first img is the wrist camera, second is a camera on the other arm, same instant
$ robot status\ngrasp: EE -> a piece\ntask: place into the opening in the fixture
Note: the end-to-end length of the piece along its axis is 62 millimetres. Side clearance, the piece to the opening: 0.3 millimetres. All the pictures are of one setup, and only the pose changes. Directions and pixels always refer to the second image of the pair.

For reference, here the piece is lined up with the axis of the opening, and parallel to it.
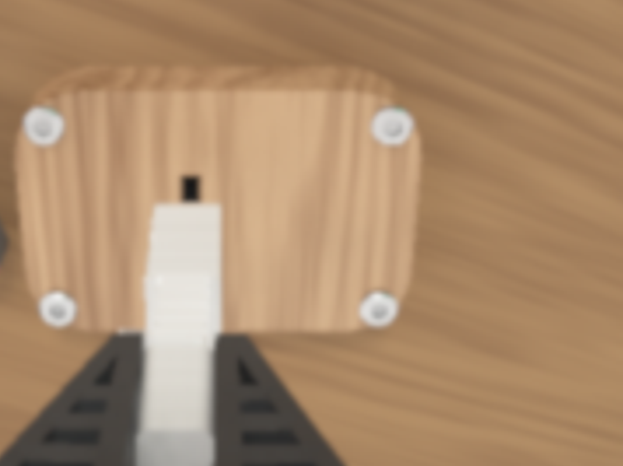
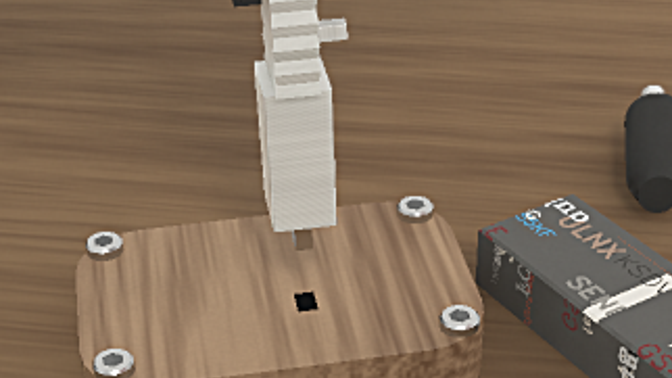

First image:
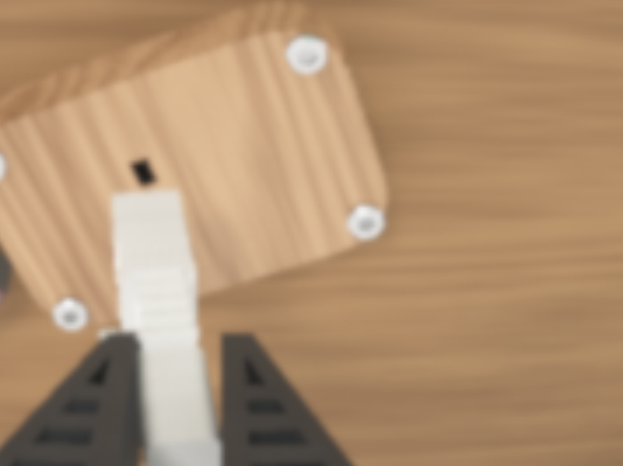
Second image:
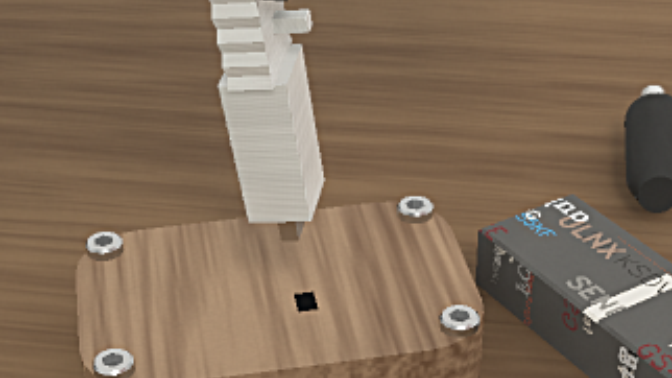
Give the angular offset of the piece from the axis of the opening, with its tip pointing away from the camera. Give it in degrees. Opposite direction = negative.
2
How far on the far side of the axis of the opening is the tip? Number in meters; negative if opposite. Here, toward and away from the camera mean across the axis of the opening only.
-0.004
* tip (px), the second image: [293, 233]
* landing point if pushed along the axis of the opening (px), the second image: [298, 315]
